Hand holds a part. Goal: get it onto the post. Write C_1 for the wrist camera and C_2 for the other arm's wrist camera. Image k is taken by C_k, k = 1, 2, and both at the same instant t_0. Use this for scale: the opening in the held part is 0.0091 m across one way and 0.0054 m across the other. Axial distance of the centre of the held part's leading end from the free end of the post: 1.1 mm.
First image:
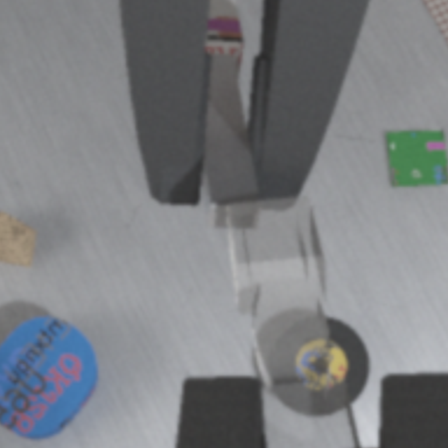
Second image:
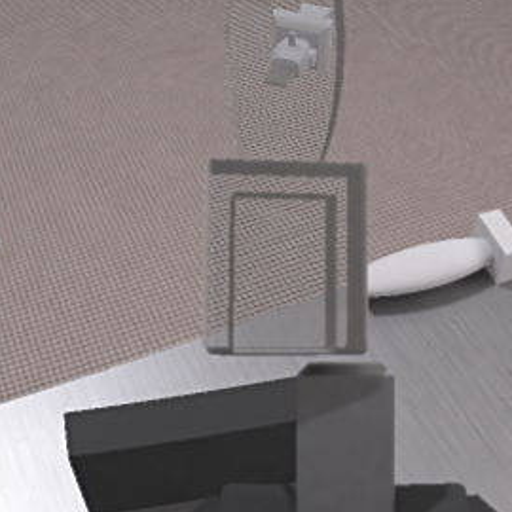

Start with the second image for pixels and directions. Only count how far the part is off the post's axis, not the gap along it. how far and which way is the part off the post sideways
5.8 mm left
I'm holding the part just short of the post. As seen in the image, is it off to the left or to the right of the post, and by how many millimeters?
To the left, 5.8 mm
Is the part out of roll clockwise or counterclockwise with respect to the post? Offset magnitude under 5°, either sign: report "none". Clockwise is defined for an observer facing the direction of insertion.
Counterclockwise
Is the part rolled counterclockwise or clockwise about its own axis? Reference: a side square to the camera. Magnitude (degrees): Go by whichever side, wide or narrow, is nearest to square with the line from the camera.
Counterclockwise, 8°
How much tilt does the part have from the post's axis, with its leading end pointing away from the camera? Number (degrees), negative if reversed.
1
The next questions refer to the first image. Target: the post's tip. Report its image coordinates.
[234, 221]
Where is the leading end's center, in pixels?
[269, 223]
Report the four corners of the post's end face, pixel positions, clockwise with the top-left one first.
[216, 213], [254, 215], [252, 229], [213, 227]
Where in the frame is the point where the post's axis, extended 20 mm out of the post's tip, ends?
[245, 298]
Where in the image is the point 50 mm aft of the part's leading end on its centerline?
[311, 442]
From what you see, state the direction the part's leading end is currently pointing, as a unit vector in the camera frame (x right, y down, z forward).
[-0.11, -0.55, 0.83]
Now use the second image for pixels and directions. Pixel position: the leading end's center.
[281, 351]
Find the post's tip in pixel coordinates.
[345, 362]
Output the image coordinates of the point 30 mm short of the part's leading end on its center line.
[284, 28]
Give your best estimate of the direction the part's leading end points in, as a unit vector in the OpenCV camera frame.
[0.00, 0.99, -0.15]
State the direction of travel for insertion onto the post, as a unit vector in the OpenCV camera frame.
[0.00, 0.98, -0.18]
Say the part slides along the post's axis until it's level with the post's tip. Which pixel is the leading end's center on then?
[281, 363]
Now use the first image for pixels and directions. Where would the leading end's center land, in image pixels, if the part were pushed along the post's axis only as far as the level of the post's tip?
[268, 220]
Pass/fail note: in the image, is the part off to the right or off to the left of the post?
Off to the right
